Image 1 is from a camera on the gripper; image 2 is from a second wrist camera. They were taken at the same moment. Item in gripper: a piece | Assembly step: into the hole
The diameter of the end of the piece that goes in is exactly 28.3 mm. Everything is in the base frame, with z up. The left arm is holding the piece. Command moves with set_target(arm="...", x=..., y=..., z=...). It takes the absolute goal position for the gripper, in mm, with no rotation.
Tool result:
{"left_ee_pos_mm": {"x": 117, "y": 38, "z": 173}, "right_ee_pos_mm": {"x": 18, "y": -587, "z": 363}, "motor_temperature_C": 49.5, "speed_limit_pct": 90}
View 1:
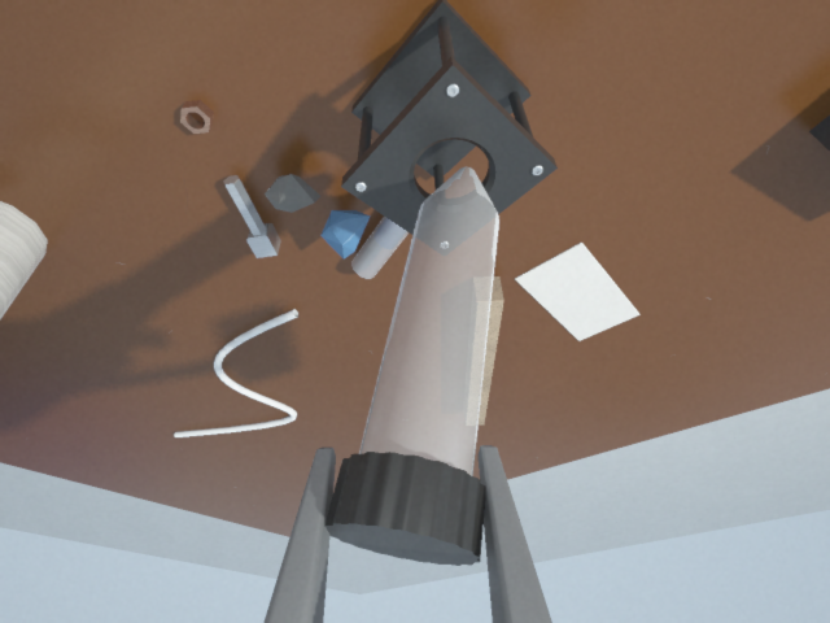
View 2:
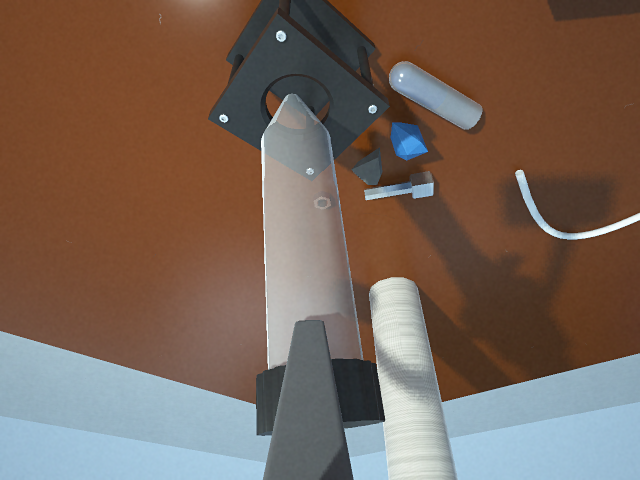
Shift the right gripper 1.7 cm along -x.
set_target(arm="right", x=1, y=-587, z=363)
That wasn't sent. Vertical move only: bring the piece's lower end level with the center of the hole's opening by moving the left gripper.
set_target(arm="left", x=117, y=38, z=172)
